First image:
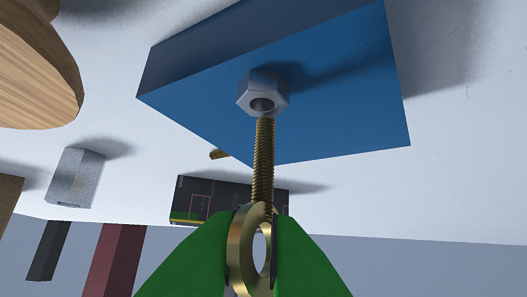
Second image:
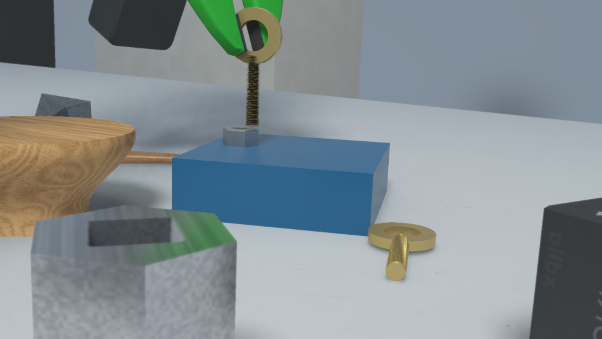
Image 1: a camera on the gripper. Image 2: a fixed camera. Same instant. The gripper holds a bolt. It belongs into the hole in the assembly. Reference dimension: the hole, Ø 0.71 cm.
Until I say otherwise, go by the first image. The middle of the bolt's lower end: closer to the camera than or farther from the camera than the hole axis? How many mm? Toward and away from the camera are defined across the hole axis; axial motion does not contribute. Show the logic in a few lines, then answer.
The first image: tip at [266, 120], hole at [262, 105]
The second image: tip at [252, 125], hole at [240, 128]
Let g be the gap along the axis, d the offset away from the first image's camera, and s the offset to the right in the first image
s ≈ 1.4 mm
In the first image it looks 4.4 mm out along the axis: 0.84 g + 0.55 d - 0.01 s = 4.4
In the second image it looks 1.2 mm out along the axis: 0.99 g - 0.1 d + 0.09 s = 1.2
Solving: g = 1.6 mm, d = 5.5 mm
Answer: Farther, 5.5 mm
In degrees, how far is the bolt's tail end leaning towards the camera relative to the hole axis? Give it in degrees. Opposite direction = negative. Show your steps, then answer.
Tip at [266, 120]
30 mm back along its center line: [261, 222]
If it were straight, that would be at [259, 222]
The difference has a component of 0.4 px closer to the camera
At about 0.63 px/mm, that's 0.4 / 0.63 = 0.6 mm
Its tail end leans asin(0.6 / 30) = 1° that way, so its tip points farther from the camera
Answer: 1
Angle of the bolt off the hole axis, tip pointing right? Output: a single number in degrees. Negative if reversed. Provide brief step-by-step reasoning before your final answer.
Tip at [266, 120]
30 mm back along its center line: [261, 222]
If it were straight, that would be at [259, 222]
The difference has a component of 1.5 px right
At about 3.93 px/mm, that's 1.5 / 3.93 = 0.4 mm
Its tail end leans asin(0.4 / 30) = 1° that way, so its tip points left
Answer: -1
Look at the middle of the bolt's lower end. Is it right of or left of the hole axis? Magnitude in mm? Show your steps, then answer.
Tip at [266, 120], hole at [262, 105]
Gap along the axis ≈ 1.6 mm
Pushed straight in, it lands at [266, 115]
Its miss has a component of 4.8 px right
Scale that way ≈ 3.4 px/mm
Offset = 4.8 / 3.4 = 1.4 mm
Answer: Right, 1.4 mm
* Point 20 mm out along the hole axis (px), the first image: [257, 171]
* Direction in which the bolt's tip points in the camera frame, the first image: [0.05, -0.90, 0.43]
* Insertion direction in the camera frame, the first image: [0.06, -0.91, 0.41]
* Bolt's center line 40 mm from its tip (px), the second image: [254, 26]
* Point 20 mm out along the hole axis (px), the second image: [241, 79]
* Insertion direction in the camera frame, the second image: [-0.04, 0.98, 0.19]
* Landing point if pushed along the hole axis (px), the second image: [252, 129]
